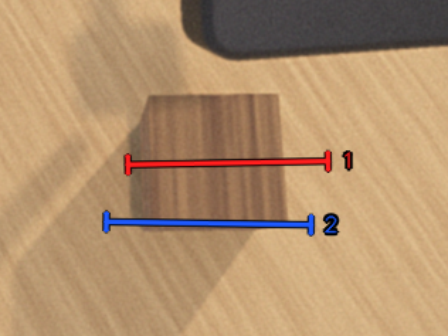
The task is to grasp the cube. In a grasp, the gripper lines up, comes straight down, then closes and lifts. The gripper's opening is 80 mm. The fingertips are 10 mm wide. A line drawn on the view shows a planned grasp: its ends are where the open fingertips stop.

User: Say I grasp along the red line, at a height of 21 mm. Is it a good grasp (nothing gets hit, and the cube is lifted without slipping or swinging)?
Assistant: Yes
